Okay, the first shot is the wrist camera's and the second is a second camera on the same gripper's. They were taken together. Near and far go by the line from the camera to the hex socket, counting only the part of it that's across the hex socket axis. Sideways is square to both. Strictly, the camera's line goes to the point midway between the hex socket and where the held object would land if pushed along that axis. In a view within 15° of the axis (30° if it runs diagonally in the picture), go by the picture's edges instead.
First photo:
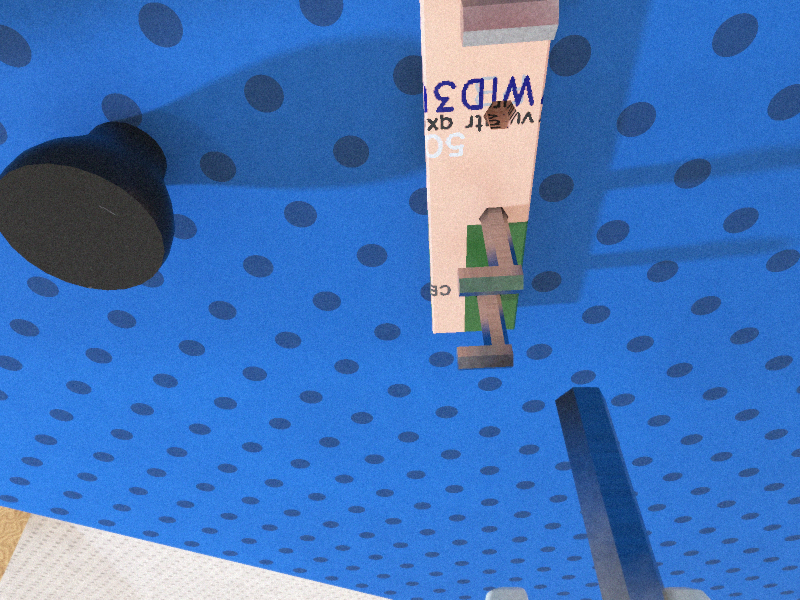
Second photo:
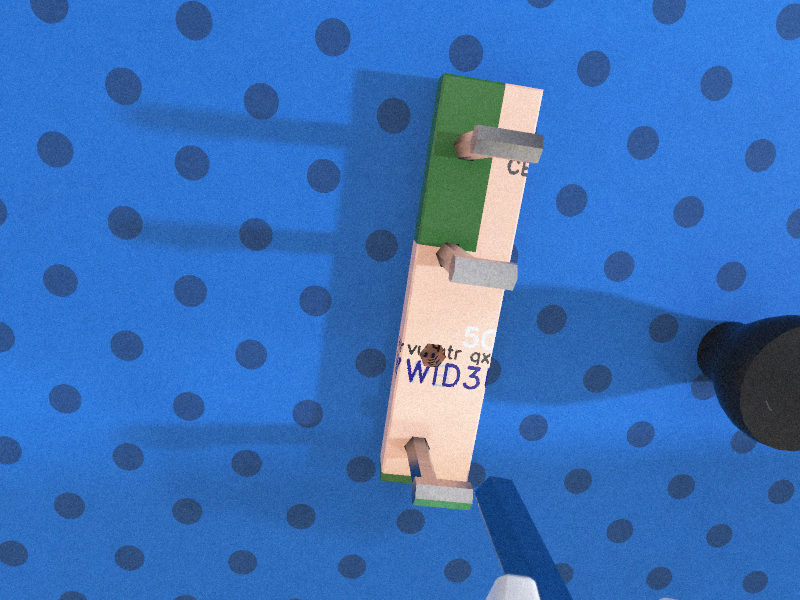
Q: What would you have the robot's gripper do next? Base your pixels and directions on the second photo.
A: Roll the grasped Allen key 4.4° counterclockwise, as seen from its rear end. Shift the grasped Allen key 2.5 mm farther from the camera. Then slide it straight in.
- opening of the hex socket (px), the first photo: [500, 115]
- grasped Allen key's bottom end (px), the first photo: [579, 397]
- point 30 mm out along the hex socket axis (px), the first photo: [523, 197]
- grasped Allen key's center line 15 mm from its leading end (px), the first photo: [610, 510]
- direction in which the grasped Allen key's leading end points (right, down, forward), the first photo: [0.00, -0.73, 0.69]
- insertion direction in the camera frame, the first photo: [0.00, -0.73, 0.69]
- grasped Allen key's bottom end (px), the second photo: [495, 493]
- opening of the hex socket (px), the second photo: [432, 355]
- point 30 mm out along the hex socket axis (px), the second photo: [451, 399]
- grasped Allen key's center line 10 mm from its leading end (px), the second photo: [514, 537]
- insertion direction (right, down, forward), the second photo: [-0.07, -0.23, 0.97]
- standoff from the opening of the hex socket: 70.8 mm
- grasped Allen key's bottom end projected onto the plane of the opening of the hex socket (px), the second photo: [430, 346]
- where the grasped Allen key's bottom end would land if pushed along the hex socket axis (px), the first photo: [504, 125]
